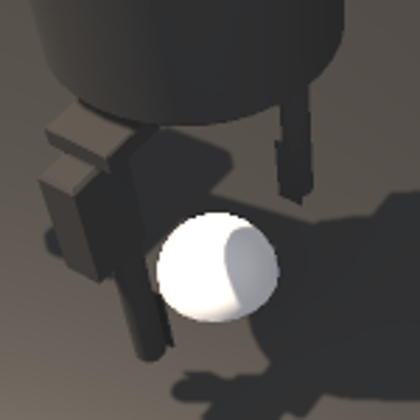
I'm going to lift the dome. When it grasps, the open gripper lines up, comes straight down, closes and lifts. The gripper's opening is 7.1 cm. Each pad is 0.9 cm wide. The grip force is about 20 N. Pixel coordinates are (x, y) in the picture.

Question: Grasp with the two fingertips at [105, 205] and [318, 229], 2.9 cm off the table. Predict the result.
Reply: The fingers miss it, and close on air.
